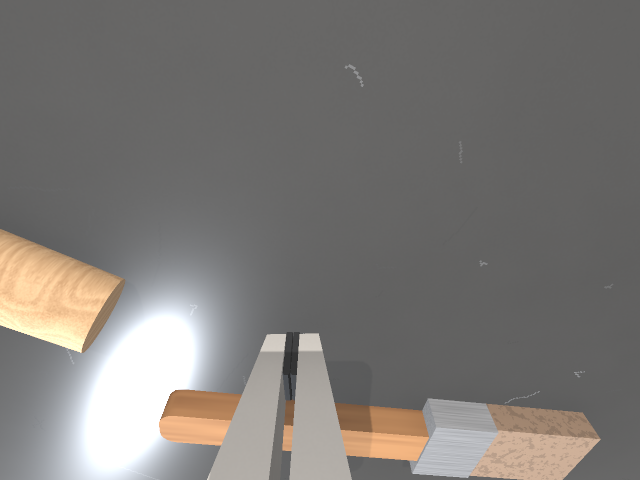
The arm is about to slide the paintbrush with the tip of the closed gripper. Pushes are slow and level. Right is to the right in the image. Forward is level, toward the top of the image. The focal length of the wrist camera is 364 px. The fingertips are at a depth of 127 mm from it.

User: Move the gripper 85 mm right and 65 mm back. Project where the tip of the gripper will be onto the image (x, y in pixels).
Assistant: [491, 448]

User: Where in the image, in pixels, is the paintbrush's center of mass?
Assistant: [407, 435]

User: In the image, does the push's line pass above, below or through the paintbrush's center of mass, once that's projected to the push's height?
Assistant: Above it

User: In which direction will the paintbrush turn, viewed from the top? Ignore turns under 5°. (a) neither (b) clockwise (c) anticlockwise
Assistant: b

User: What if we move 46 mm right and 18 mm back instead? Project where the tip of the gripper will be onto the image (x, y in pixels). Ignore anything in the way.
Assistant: [417, 379]

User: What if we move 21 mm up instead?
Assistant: [290, 397]
